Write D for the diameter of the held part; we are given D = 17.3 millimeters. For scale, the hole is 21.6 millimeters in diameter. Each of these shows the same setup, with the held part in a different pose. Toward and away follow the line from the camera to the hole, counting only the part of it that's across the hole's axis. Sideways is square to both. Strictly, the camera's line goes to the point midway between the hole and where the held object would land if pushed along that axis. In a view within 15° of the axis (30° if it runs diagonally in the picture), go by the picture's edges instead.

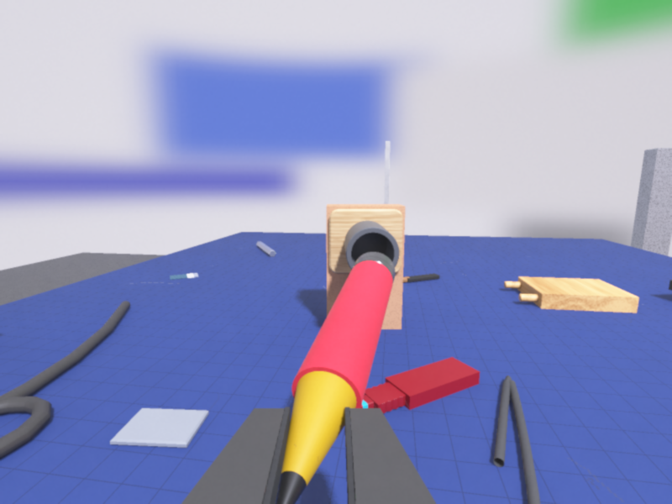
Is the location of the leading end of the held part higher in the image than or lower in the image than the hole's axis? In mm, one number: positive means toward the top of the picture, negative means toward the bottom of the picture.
-1
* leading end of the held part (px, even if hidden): [374, 270]
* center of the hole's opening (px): [372, 253]
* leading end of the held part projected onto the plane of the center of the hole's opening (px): [368, 256]

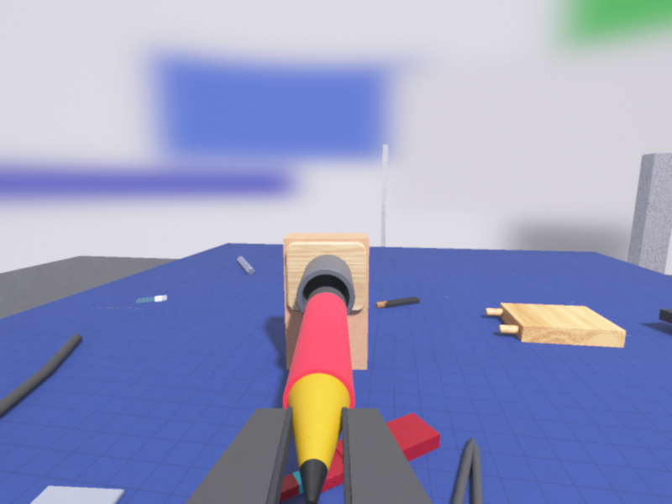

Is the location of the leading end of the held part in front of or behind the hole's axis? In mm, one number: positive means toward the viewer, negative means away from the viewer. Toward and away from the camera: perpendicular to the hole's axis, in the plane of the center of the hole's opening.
-2
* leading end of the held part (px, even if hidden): [326, 305]
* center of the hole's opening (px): [325, 297]
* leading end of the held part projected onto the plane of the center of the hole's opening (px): [326, 301]

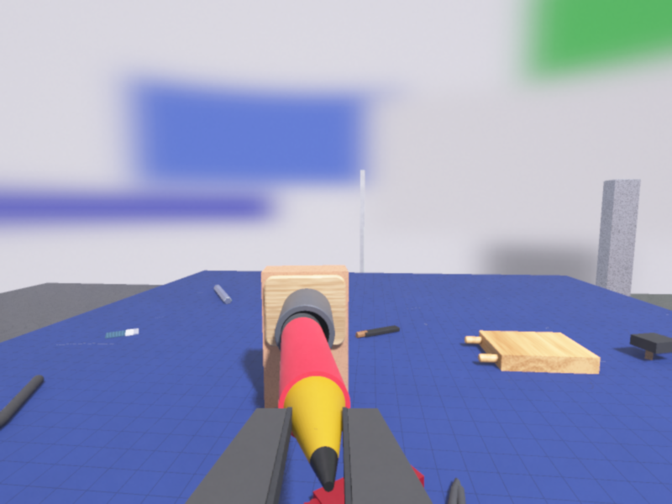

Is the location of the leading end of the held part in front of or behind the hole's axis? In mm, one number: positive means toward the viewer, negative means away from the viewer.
1
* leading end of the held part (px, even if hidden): [301, 332]
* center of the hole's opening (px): [305, 334]
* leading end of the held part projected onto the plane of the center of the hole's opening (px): [301, 331]

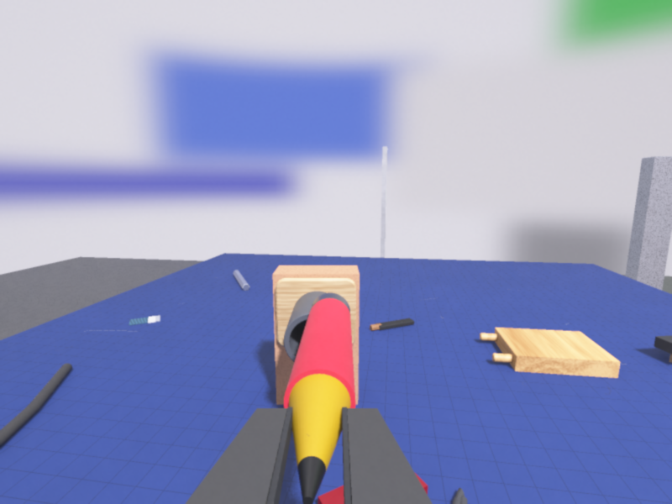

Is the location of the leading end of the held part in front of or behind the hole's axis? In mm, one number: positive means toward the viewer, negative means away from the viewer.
15
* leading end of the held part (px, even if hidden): [330, 311]
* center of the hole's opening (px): [313, 341]
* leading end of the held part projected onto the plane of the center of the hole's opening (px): [330, 311]

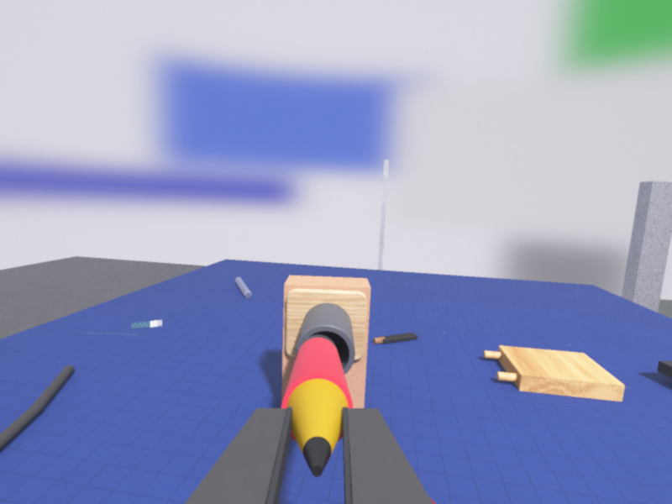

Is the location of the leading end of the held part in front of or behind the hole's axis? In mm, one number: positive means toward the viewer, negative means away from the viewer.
1
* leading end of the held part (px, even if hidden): [317, 354]
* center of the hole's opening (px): [325, 354]
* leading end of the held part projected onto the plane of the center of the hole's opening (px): [318, 352]

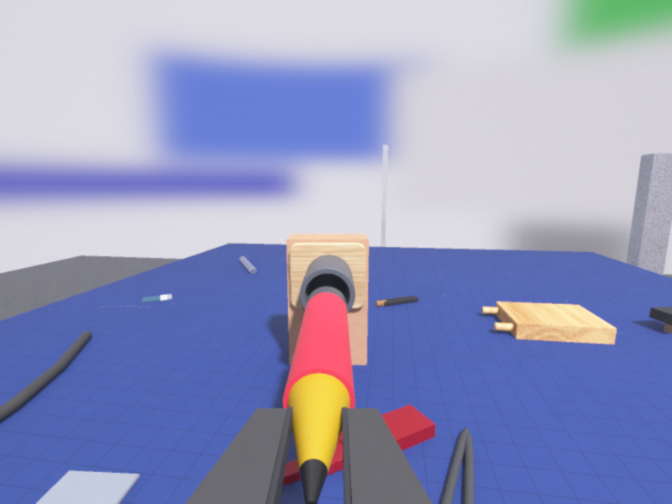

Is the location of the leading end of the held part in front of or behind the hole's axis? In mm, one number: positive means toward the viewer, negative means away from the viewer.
0
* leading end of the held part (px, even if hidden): [326, 305]
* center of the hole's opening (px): [327, 295]
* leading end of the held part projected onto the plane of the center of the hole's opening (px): [327, 295]

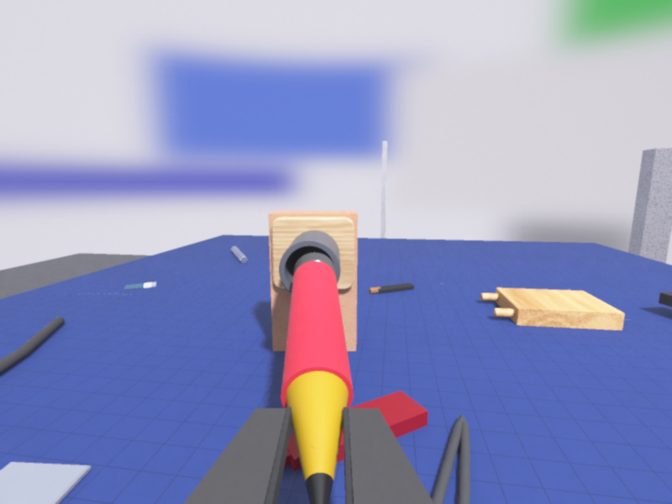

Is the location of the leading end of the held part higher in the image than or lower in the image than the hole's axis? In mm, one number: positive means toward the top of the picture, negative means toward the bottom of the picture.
0
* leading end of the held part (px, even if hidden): [314, 270]
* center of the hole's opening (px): [309, 270]
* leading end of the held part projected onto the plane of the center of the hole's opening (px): [314, 269]

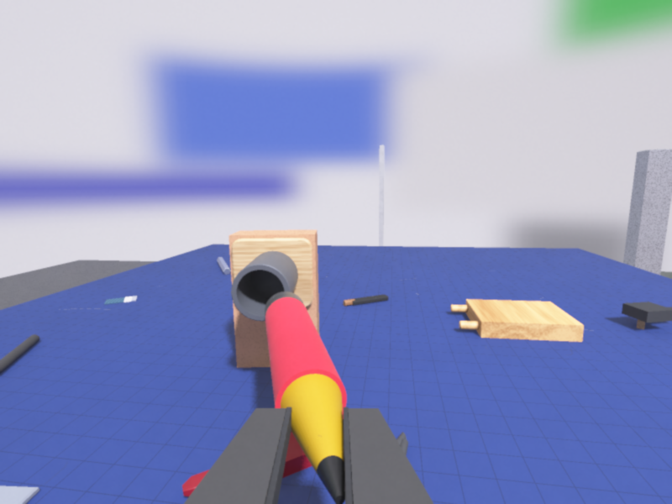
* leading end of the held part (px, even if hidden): [284, 310]
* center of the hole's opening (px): [260, 293]
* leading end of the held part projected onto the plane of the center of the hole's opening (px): [286, 305]
